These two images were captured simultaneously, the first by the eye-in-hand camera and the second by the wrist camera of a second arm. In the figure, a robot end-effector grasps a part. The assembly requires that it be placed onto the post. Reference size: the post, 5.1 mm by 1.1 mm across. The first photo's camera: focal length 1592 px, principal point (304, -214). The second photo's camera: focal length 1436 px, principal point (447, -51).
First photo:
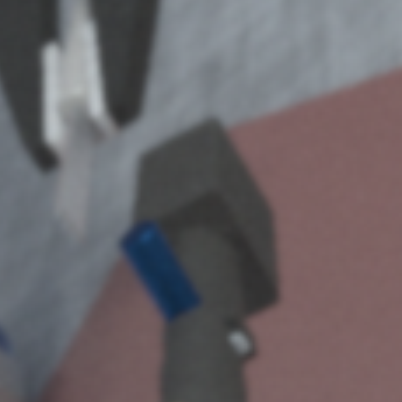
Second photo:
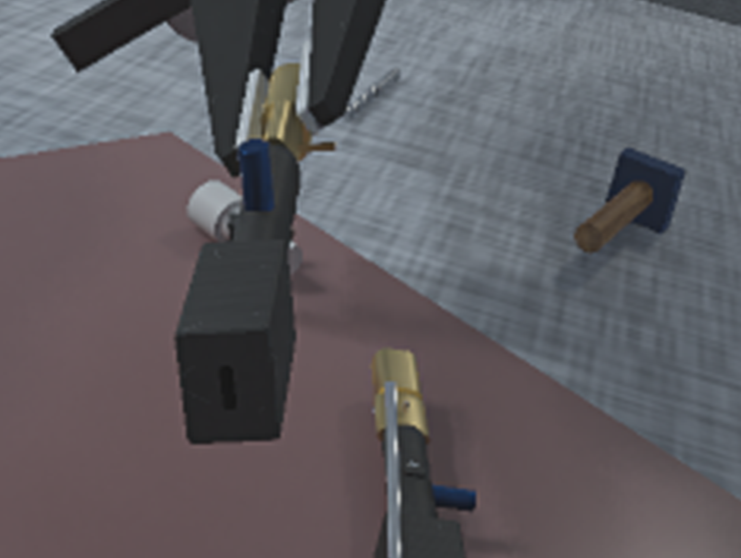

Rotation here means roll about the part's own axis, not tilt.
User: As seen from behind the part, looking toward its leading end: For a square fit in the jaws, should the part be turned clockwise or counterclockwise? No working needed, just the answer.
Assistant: Clockwise
